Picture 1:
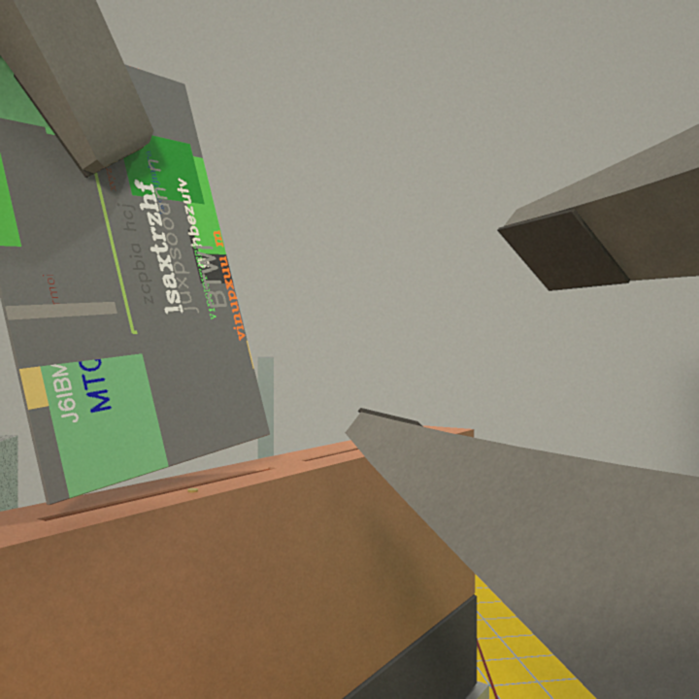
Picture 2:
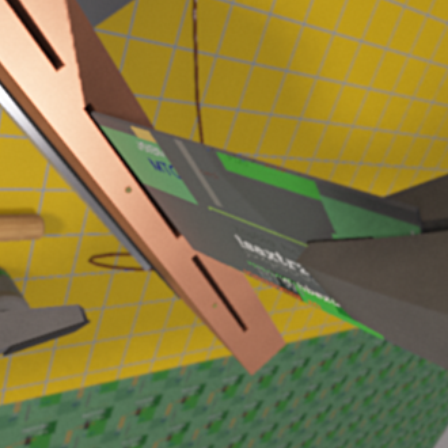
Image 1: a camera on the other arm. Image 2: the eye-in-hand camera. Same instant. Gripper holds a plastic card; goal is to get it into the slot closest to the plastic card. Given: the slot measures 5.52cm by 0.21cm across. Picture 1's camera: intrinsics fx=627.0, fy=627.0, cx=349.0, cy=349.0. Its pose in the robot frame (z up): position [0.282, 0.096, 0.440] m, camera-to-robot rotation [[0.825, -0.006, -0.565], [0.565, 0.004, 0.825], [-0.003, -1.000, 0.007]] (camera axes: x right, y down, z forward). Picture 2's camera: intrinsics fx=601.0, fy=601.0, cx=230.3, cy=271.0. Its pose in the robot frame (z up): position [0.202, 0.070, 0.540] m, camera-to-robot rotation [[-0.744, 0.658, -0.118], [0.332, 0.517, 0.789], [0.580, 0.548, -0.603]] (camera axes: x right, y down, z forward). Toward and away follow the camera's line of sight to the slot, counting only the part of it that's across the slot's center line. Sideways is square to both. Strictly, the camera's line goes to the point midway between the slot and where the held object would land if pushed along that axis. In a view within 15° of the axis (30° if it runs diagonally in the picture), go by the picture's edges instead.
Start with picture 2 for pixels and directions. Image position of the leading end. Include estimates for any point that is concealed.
(148, 188)
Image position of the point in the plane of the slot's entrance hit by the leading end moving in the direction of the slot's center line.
(139, 180)
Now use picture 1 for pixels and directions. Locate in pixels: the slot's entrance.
(178, 488)
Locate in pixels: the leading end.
(178, 463)
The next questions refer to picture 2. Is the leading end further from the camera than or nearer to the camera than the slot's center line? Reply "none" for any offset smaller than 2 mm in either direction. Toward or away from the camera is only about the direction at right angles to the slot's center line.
none
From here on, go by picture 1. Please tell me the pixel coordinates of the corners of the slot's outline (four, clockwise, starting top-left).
(41, 518), (267, 467), (274, 468), (48, 520)
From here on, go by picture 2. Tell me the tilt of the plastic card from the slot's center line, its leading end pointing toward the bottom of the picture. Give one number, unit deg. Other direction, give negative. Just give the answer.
+14
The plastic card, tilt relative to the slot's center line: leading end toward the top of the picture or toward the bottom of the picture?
Down
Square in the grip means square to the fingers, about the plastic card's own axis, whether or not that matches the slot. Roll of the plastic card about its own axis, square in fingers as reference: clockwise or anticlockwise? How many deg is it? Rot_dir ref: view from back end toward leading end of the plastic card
0°
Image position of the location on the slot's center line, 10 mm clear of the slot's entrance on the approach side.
(158, 197)
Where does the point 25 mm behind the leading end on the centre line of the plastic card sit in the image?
(211, 213)
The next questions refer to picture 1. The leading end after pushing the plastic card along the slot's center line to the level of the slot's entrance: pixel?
(178, 488)
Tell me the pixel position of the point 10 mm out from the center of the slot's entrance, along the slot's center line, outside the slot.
(178, 438)
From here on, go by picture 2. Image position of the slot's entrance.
(139, 180)
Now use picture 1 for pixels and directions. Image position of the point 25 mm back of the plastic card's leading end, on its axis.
(149, 340)
